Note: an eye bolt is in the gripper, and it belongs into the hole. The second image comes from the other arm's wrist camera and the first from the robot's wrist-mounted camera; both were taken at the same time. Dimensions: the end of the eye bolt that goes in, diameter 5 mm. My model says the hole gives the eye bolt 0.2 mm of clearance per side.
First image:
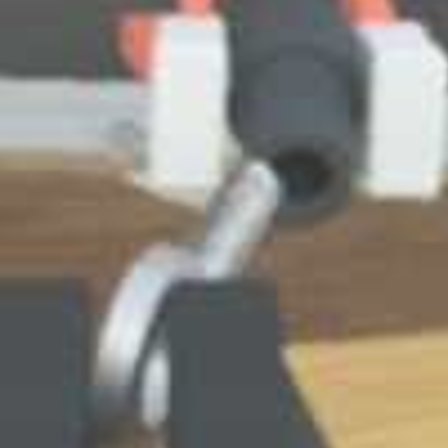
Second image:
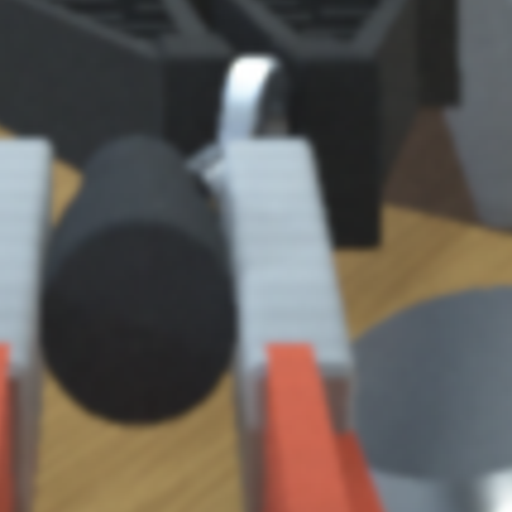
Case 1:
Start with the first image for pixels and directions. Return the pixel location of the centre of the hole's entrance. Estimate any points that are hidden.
(298, 179)
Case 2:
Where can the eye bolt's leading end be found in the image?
(253, 185)
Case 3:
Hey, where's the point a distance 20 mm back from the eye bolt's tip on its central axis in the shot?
(163, 334)
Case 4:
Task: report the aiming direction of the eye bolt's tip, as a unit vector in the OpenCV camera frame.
[0.38, -0.67, 0.64]
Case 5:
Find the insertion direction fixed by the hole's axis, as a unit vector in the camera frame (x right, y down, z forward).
[0.04, -0.62, 0.79]
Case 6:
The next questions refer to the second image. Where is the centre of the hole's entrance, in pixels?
(138, 197)
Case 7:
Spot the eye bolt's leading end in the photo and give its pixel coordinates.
(185, 194)
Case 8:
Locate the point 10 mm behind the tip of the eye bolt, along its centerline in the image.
(221, 175)
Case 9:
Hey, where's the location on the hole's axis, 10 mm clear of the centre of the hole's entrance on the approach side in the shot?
(138, 159)
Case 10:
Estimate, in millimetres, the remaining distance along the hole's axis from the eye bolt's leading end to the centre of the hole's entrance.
1.0 mm
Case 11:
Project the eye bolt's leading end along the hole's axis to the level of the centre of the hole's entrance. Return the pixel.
(185, 198)
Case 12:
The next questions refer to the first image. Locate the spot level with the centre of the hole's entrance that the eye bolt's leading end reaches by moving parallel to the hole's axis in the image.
(252, 179)
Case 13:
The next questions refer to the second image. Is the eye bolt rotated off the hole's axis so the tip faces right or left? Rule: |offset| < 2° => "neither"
left
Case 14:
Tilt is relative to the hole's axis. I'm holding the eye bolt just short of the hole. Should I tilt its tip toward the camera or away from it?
Away from the camera.
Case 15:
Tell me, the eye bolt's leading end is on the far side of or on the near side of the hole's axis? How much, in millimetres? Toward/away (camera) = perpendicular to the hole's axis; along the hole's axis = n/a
0.3 mm to the far side
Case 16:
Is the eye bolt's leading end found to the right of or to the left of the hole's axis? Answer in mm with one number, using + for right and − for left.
+3.8
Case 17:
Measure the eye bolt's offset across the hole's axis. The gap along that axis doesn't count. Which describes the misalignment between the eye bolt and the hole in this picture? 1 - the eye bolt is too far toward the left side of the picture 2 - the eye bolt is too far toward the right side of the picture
2
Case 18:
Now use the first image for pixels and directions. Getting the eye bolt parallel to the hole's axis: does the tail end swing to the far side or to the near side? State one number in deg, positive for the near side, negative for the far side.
+6
